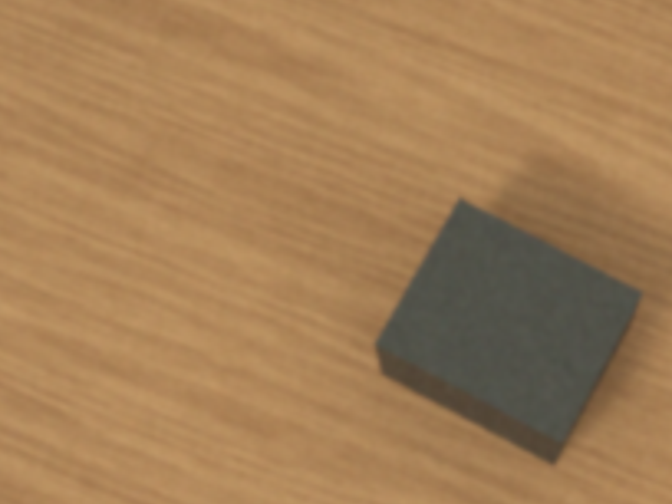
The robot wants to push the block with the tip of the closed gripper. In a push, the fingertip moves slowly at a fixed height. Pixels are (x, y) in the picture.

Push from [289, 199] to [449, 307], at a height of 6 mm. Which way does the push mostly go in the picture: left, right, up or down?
right

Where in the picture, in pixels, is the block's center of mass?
[507, 334]

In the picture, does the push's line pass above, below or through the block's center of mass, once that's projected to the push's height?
Through it

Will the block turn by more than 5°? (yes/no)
no
